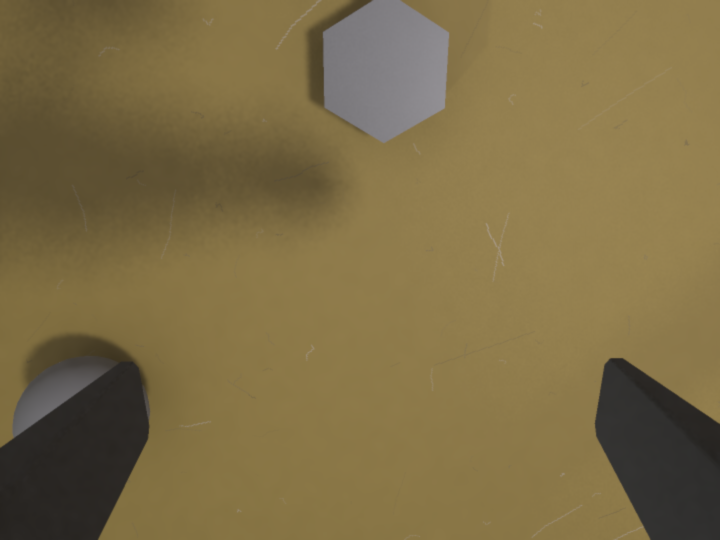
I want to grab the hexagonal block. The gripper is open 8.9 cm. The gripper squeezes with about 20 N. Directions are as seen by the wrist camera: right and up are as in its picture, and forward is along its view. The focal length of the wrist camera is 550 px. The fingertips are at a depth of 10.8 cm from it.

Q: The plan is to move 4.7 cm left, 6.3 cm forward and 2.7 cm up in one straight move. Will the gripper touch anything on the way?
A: No

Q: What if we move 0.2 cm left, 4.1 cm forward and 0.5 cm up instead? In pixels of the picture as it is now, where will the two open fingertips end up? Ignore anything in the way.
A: [197, 343] and [526, 341]
